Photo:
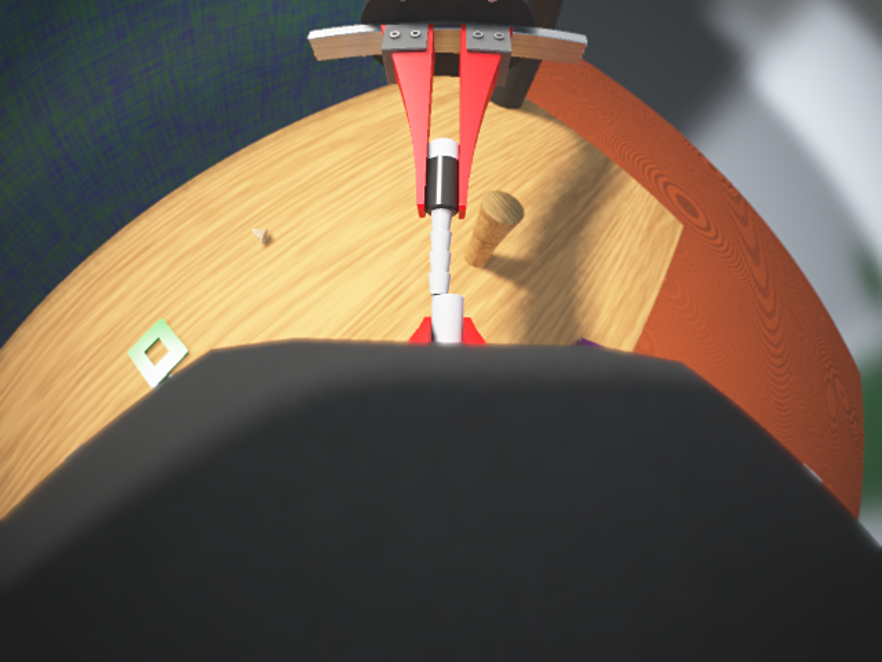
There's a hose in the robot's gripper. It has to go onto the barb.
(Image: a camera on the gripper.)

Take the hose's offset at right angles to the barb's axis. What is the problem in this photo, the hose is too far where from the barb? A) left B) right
B
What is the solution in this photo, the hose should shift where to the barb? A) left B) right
A
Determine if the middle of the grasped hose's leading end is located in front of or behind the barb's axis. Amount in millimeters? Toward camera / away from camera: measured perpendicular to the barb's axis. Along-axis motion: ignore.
Unclear from this view: somewhere between 5 mm in front and 5 mm behind. I'd look again from closer, or from another side.
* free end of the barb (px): [439, 294]
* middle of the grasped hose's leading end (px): [448, 296]
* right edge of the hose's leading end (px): [464, 297]
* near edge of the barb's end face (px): [439, 293]
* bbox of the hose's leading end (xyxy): [432, 293, 464, 299]
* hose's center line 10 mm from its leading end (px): [447, 328]
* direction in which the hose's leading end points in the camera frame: [0.03, -1.00, 0.09]
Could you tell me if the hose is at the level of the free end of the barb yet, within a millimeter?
yes
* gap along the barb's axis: 0 mm
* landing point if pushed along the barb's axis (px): [448, 296]
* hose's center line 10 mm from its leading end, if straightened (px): [447, 328]
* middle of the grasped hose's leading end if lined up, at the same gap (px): [439, 295]
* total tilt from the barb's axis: 0°
